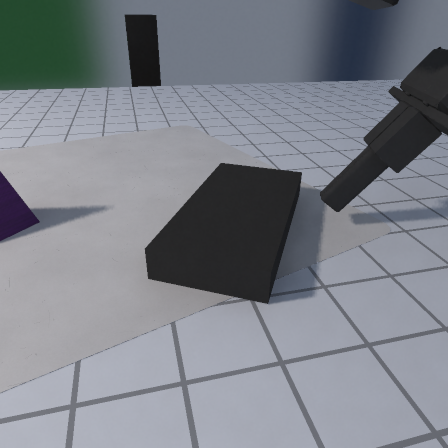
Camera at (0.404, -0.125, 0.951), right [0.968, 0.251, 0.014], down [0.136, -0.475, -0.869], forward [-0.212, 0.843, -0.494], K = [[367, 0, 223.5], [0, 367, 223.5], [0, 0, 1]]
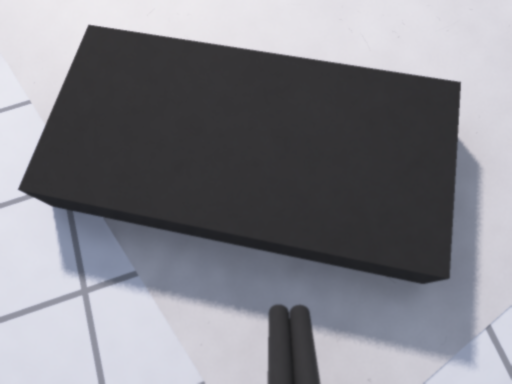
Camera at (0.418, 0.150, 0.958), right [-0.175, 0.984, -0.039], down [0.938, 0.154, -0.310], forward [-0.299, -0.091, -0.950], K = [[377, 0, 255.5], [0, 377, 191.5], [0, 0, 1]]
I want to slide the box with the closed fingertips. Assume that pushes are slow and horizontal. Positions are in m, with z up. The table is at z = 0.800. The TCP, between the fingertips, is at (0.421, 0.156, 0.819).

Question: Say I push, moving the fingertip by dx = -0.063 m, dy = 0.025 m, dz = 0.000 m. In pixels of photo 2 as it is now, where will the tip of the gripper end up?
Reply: (375, 170)

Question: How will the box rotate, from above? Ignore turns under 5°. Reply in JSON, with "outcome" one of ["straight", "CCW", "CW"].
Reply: {"outcome": "CCW"}

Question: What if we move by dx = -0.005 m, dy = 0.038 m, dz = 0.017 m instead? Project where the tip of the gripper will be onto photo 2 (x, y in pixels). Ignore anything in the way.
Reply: (420, 335)

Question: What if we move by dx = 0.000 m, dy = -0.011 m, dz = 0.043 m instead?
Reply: (252, 324)

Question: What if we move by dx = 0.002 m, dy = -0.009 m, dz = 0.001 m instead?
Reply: (261, 327)
